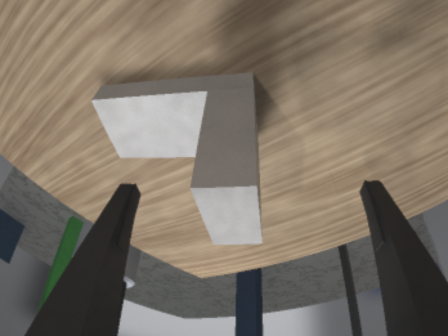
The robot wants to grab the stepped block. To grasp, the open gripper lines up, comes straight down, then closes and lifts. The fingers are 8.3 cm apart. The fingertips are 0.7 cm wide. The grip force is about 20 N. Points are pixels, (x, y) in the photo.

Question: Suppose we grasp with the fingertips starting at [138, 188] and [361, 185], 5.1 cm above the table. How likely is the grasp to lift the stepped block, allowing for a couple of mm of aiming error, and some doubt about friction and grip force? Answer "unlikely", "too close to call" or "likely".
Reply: likely
